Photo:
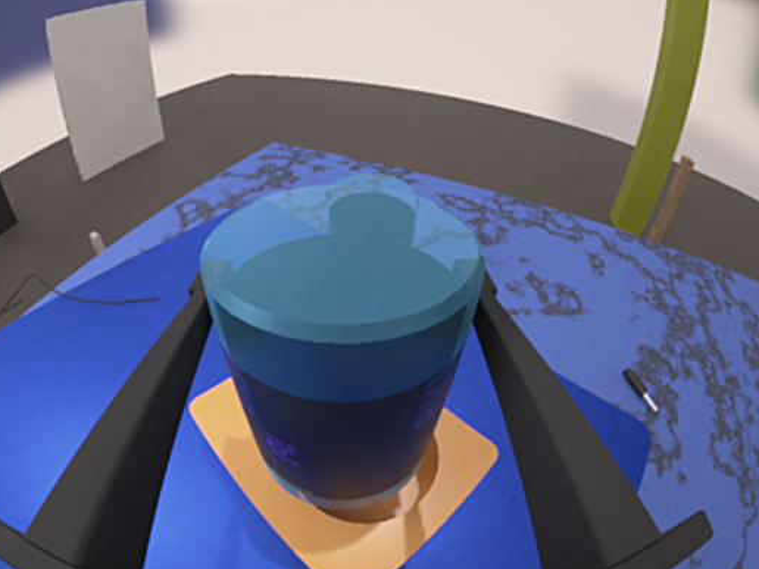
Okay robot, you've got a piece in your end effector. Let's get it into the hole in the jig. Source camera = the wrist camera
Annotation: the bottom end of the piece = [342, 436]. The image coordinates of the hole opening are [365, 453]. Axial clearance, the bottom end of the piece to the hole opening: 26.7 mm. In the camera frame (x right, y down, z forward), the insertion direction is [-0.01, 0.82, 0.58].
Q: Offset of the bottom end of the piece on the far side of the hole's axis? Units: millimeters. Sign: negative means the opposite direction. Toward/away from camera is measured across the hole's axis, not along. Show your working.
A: Bottom at [342, 436], hole at [365, 453]
Gap along the axis ≈ 26.7 mm
Pushed straight in, it lands at [342, 456]
Its miss has a component of 4.9 px nearer to the camera
Scale that way ≈ 2.02 px/mm
Offset = 4.9 / 2.02 = 2.4 mm
=> -2.4

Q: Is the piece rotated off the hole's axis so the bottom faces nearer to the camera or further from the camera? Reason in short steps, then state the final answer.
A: Bottom at [342, 436]
50 mm back along its center line: [342, 350]
If it were straight, that would be at [344, 370]
The difference has a component of 19.8 px further from the camera
At about 3.02 px/mm, that's 19.8 / 3.02 = 6.6 mm
Its top leans asin(6.6 / 50) = 8° that way, so its bottom points nearer to the camera
=> Nearer

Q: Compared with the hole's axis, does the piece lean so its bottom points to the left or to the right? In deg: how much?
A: Right, 1°

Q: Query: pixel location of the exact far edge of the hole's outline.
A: [371, 392]

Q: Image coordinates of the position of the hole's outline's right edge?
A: [438, 457]

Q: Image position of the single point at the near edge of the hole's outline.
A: [357, 523]

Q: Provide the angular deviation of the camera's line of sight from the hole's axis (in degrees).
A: 18°

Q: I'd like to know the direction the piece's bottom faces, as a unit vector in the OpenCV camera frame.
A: [0.00, 0.89, 0.46]

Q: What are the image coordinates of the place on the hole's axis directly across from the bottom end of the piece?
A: [369, 433]
